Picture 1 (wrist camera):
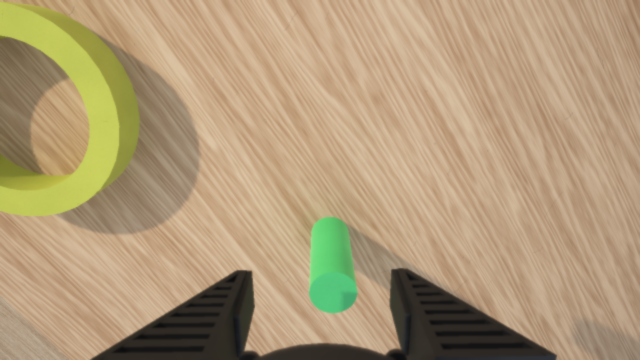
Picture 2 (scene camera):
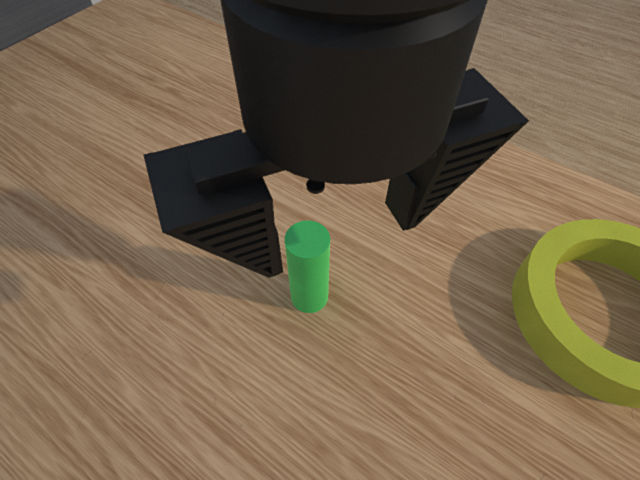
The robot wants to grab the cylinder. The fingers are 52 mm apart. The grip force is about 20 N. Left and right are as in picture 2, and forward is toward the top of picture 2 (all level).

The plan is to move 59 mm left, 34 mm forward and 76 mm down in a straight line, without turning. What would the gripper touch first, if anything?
The cylinder
